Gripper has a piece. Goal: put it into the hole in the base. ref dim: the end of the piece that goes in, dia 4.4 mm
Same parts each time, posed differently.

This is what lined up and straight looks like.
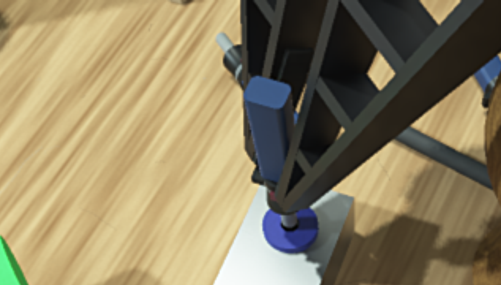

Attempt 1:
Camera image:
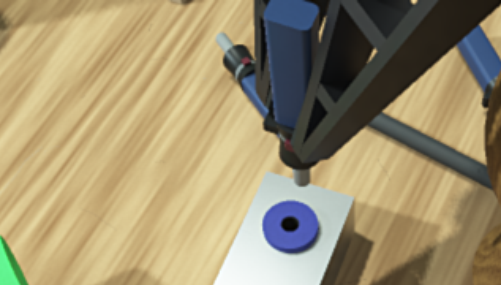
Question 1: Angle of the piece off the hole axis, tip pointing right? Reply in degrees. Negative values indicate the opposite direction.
-2

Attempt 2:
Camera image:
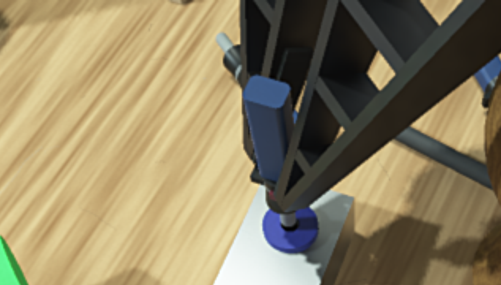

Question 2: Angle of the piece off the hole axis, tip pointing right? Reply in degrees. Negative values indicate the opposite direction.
0
